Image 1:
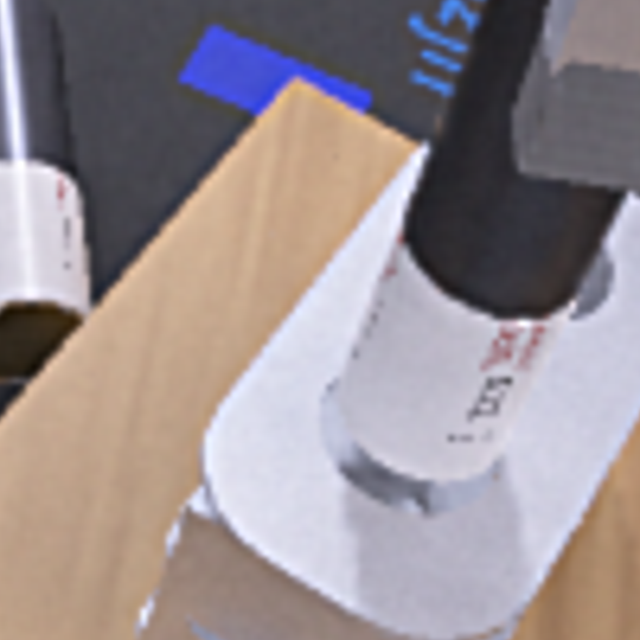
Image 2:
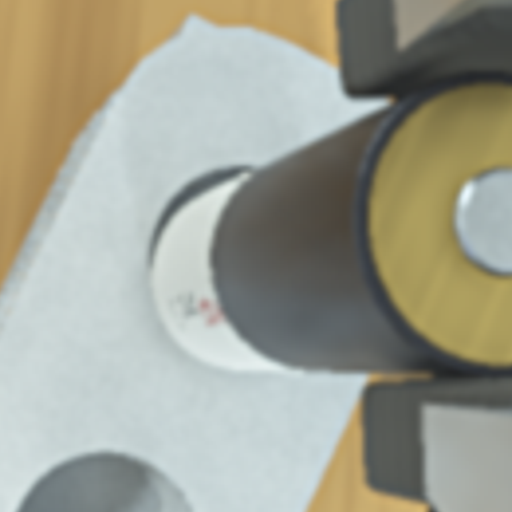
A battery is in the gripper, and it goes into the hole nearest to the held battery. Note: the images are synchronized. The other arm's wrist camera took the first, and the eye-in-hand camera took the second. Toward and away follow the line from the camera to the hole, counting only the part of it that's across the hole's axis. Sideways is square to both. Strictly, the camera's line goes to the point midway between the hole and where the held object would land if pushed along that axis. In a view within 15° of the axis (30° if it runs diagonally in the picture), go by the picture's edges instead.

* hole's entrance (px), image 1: [409, 435]
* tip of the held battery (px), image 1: [421, 410]
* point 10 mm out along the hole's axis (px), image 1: [434, 381]
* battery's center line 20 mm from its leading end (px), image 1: [472, 298]
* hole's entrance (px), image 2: [242, 259]
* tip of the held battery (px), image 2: [240, 278]
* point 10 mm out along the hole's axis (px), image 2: [265, 253]
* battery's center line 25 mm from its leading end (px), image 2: [304, 264]
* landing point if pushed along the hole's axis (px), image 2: [236, 279]
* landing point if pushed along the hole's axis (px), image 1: [416, 421]
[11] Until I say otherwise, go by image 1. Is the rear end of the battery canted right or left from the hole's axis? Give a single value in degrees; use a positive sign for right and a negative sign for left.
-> 0
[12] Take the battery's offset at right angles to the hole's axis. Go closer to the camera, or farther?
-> Closer.
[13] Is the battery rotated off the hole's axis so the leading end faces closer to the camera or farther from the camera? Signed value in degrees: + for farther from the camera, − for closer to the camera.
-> 0
